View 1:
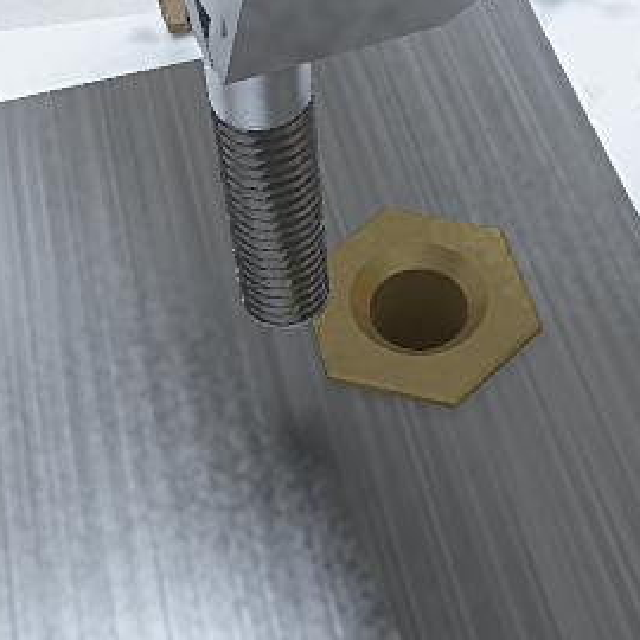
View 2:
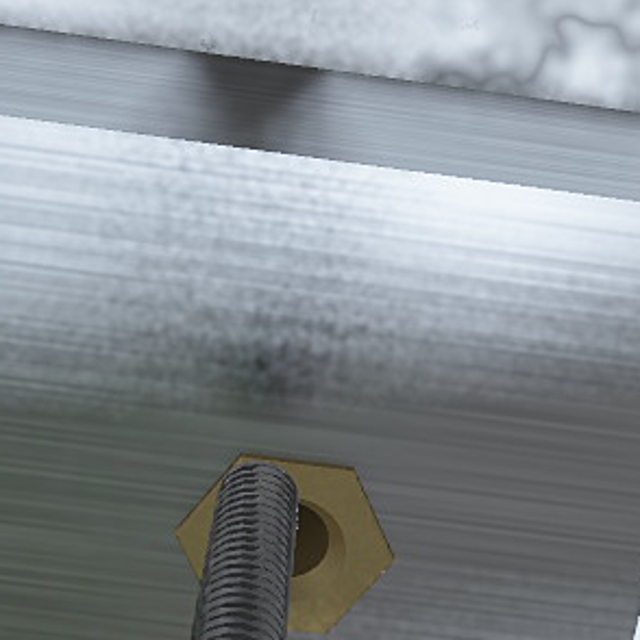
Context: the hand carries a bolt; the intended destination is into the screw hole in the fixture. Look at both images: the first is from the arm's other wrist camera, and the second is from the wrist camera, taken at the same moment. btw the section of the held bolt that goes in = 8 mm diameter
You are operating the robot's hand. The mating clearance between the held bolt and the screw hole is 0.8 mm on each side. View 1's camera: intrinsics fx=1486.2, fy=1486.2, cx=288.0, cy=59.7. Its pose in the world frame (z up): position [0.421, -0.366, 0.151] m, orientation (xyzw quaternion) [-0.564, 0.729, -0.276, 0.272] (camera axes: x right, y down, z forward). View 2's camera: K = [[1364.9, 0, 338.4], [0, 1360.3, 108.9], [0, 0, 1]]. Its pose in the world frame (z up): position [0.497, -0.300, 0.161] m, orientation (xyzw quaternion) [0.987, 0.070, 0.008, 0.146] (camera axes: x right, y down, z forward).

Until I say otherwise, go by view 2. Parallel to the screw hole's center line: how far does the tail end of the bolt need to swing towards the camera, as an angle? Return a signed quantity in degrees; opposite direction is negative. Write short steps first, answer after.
If it were straight, the bolt would be seen about 33° from end-on
It's seen about 33° from end-on
Its tail end leans 33 - 33 = 0°
So: 0
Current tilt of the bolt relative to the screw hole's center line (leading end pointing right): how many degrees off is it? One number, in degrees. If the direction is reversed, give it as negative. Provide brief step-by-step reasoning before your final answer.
Leading end at [258, 494]
20 mm back along its center line: [239, 630]
If it were straight, that would be at [243, 629]
The difference has a component of 4.0 px left
At about 12.11 px/mm, that's 4.0 / 12.11 = 0.3 mm
Its tail end leans asin(0.3 / 20) = 1° that way, so its leading end points right
So: +1
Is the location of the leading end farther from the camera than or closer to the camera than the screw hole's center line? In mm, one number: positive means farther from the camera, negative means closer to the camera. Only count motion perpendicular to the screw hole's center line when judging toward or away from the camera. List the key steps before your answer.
View 2: leading end at [258, 494], screw hole at [284, 549]
View 1: leading end at [286, 295], screw hole at [418, 297]
Let g be the gap along the axis, d the offset away from view 2's camera, and s the offset to the right in view 2
s ≈ -3.1 mm
In view 2 it looks -4.9 mm out along the axis: 0.57 g + 0.82 d + 0.01 s = -4.9
In view 1 it looks -11.5 mm across the axis (right is positive): 0.96 d - 0.29 s = -11.5
Solving: g = 10.0 mm, d = -12.9 mm
So: -12.9
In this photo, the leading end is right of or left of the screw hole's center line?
left
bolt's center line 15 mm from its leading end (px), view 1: [272, 185]
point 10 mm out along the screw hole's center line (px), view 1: [415, 230]
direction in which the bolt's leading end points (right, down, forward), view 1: [0.07, 0.70, 0.71]
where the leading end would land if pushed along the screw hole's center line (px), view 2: [264, 440]
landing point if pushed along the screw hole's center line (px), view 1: [295, 360]
